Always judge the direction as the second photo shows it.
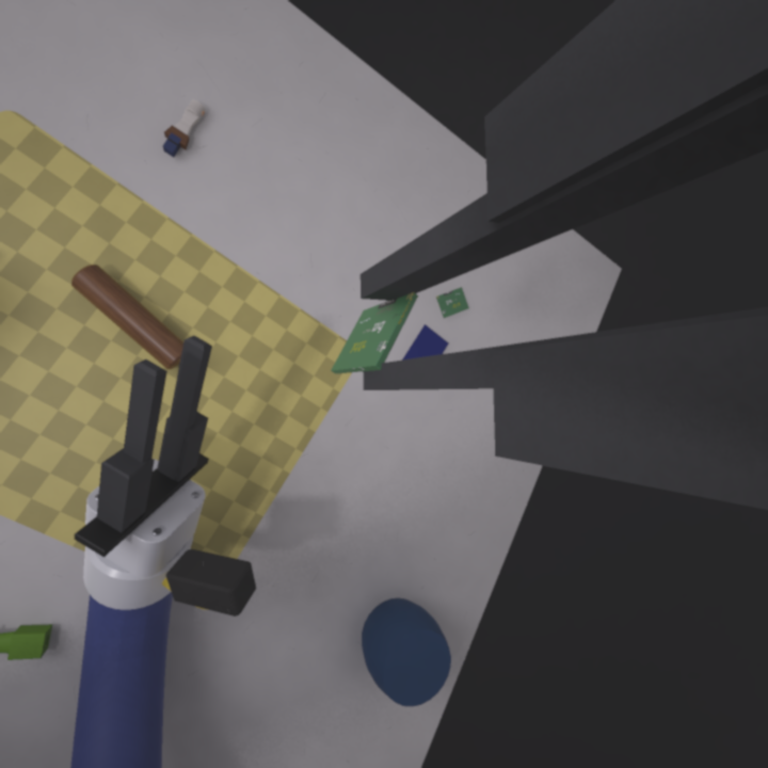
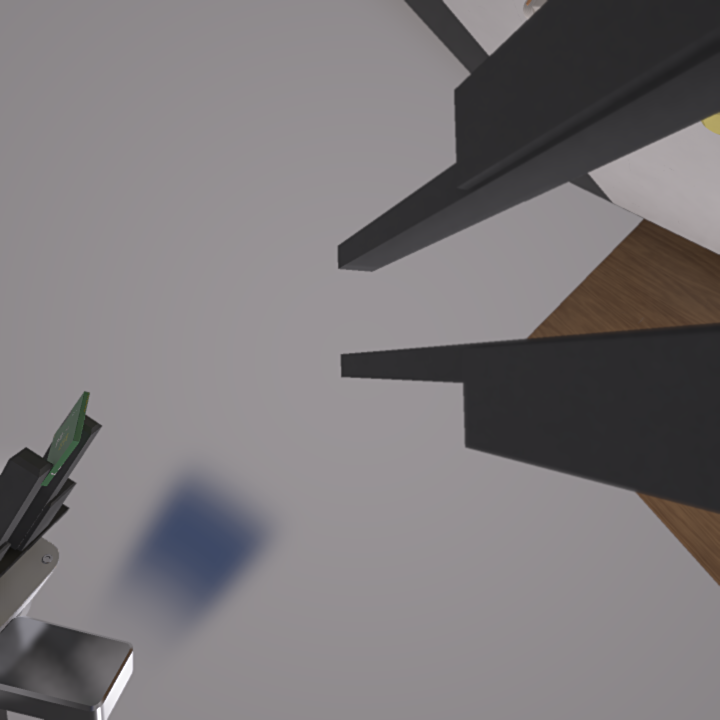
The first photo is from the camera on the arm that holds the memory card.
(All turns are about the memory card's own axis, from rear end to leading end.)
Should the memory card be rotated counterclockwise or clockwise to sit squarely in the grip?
Clockwise

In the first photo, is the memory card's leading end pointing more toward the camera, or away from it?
Away

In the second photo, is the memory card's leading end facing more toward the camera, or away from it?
Toward
